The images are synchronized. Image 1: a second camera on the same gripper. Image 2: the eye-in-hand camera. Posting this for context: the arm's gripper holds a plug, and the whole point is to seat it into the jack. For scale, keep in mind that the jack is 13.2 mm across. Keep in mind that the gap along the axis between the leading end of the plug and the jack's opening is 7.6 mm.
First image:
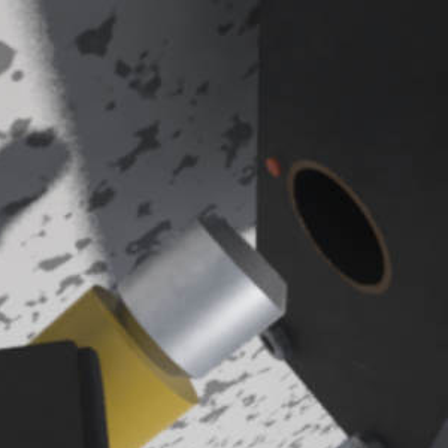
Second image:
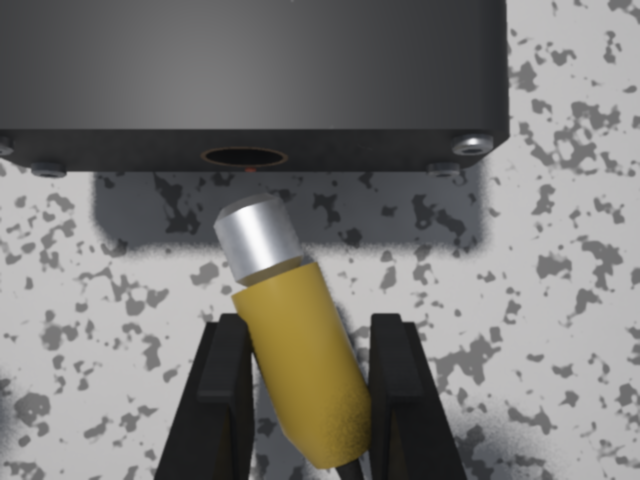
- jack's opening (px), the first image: x=336, y=227
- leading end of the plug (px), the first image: x=255, y=250
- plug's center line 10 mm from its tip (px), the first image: x=175, y=317
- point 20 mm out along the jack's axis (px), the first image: x=157, y=332
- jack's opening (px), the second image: x=244, y=157
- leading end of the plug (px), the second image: x=244, y=203
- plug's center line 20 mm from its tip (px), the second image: x=287, y=311
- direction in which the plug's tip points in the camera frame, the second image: [-0.37, -0.93, 0.08]
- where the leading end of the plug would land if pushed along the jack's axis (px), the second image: x=244, y=160
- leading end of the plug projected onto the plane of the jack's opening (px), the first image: x=322, y=211
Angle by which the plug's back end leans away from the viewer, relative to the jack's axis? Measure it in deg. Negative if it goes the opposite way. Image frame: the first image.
20
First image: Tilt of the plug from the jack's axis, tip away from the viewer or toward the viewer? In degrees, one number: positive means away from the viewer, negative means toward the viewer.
-20
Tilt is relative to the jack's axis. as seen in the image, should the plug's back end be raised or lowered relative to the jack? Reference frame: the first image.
it should be raised.
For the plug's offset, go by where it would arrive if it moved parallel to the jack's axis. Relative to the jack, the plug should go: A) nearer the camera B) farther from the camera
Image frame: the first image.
A
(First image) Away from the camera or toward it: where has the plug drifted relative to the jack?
Away from it
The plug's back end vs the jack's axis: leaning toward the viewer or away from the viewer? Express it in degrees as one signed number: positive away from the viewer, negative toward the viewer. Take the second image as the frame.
-3
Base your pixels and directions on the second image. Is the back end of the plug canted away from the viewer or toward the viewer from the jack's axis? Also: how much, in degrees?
3° toward
